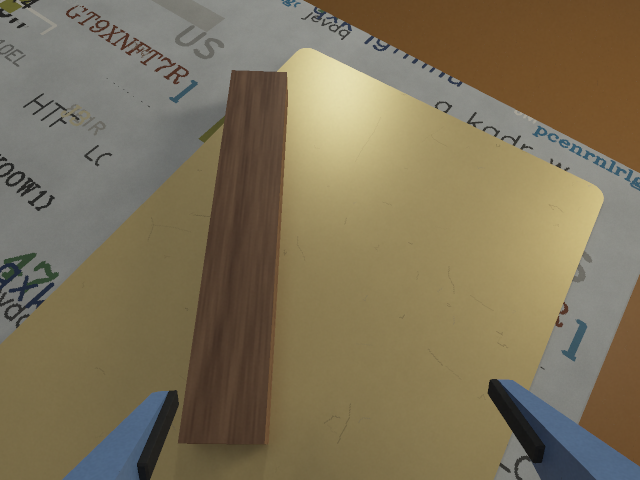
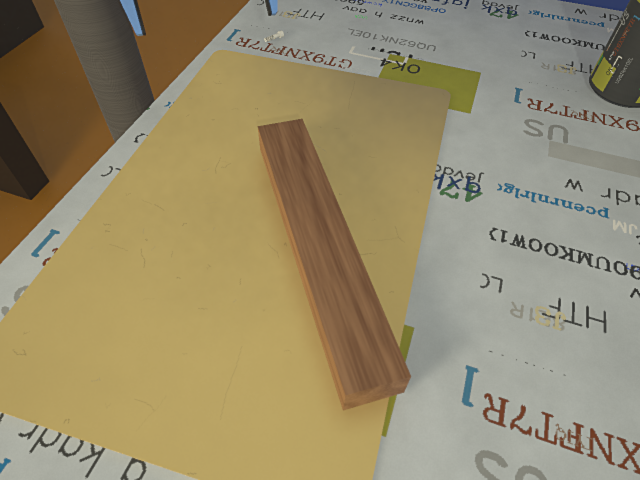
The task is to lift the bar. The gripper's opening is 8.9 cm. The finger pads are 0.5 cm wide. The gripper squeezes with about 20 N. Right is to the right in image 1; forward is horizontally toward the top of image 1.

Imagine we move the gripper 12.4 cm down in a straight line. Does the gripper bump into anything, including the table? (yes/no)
yes
